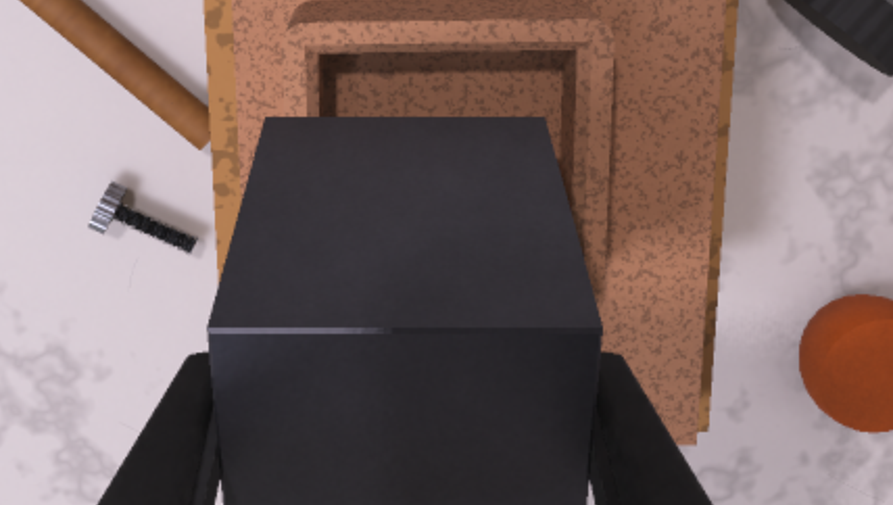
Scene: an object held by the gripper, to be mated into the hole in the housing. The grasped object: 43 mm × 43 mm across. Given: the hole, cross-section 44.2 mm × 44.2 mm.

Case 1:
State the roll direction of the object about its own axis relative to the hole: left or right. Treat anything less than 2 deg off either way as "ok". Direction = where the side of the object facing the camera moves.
ok

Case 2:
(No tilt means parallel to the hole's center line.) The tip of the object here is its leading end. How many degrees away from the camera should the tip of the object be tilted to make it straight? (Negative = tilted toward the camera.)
8.8°

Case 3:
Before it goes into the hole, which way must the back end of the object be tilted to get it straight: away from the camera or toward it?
The back end must be tilted 8.8° toward the camera.

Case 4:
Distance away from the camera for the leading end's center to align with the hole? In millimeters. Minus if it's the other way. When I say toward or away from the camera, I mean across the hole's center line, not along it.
-4

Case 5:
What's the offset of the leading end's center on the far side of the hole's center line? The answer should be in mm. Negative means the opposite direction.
+4

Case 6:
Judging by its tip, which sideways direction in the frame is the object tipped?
Right

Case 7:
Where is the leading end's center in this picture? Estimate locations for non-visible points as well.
(404, 234)

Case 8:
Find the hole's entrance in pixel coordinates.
(448, 178)

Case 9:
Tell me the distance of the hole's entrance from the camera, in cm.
17.8 cm

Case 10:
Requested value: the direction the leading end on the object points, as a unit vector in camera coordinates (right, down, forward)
[0.00, -0.38, 0.93]

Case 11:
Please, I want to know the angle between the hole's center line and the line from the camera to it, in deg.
22.1 deg

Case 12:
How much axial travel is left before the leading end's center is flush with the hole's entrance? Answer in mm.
12 mm

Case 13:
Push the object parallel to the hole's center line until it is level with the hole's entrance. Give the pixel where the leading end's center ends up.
(403, 204)
